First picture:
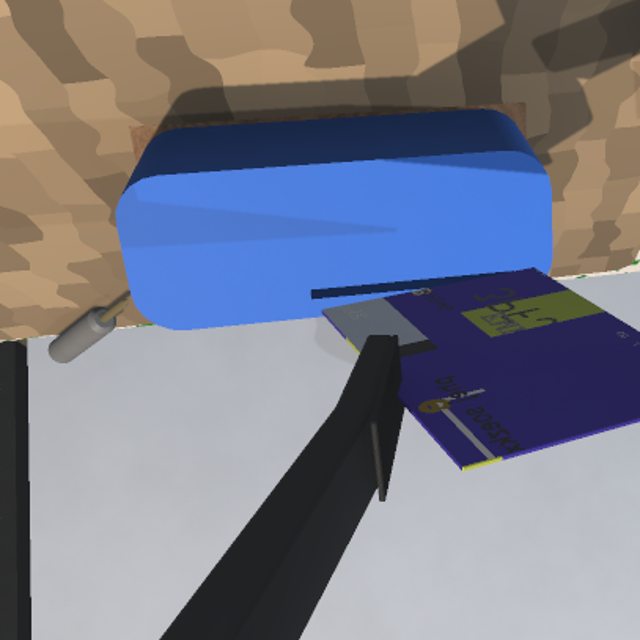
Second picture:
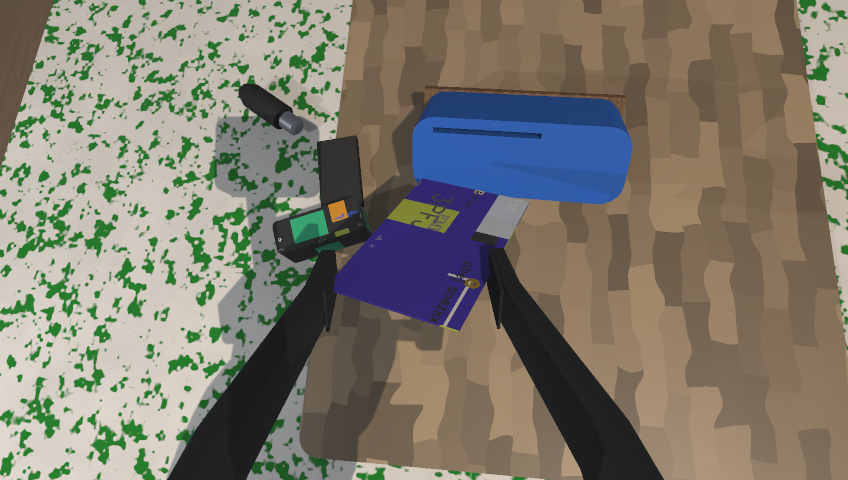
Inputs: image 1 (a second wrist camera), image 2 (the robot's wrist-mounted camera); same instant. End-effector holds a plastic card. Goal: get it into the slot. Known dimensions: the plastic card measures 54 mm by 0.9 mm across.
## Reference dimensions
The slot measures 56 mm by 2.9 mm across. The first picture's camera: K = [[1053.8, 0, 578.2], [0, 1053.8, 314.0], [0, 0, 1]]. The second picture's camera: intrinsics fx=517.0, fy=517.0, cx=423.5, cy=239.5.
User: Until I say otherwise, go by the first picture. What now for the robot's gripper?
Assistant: Tilt the plastic card's rear end 16° left and 3° farther from the camera, pivoting on its tip. Move the plastic card 4 mm left and 14 mm farther from the camera. Then push it straight in.
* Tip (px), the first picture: [432, 288]
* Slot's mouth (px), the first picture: [414, 284]
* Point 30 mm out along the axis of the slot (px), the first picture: [424, 332]
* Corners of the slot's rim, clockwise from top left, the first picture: [310, 289], [514, 270], [514, 279], [311, 299]
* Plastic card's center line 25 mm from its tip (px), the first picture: [472, 320]
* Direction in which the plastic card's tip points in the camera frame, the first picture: [-0.47, -0.30, 0.83]
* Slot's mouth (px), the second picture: [486, 132]
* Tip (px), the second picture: [474, 190]
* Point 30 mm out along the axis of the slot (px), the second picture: [481, 156]
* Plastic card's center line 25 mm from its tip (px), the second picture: [453, 218]
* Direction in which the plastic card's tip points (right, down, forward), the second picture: [0.42, -0.56, 0.71]
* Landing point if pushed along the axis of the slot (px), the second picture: [480, 158]
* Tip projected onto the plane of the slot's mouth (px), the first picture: [419, 234]

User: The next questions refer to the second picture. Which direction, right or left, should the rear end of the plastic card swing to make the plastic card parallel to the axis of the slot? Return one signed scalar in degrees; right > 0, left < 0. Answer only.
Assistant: 15

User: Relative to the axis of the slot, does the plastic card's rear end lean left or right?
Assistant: Left

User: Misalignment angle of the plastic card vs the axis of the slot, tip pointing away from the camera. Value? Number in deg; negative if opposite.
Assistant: -7

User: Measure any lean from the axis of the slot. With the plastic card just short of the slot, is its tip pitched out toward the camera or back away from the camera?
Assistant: Out toward the camera
